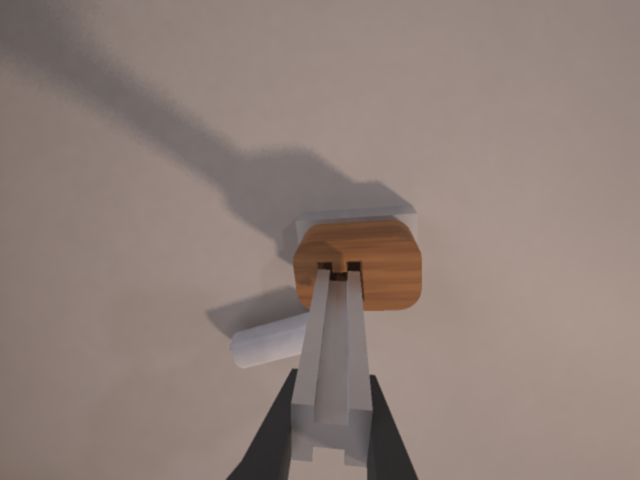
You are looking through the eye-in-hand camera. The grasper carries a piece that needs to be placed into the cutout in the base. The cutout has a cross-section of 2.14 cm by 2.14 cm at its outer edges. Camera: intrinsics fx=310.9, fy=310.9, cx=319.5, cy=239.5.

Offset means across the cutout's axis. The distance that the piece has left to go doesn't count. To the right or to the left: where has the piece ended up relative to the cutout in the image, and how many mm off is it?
To the left, 0.8 mm

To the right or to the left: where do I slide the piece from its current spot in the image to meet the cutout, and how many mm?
To the right, 0.8 mm

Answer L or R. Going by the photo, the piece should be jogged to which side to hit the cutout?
R

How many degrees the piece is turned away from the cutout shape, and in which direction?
7.4° clockwise

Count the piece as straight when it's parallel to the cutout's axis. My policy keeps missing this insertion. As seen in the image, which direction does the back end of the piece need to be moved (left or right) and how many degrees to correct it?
Left, 2.4 degrees

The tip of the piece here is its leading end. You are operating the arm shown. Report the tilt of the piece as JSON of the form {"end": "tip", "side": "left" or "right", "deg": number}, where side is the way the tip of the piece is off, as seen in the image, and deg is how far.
{"end": "tip", "side": "left", "deg": 2.4}
